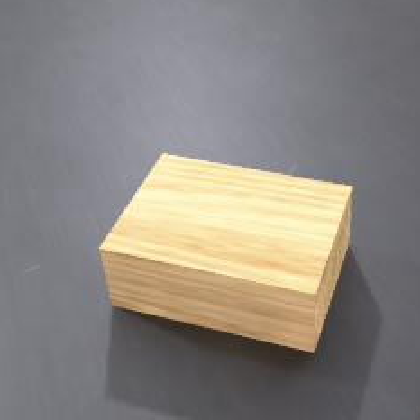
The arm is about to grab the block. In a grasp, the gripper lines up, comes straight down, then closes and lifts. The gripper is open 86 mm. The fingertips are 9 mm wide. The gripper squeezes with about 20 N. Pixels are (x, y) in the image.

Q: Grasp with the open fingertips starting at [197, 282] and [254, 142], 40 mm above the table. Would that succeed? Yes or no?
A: No
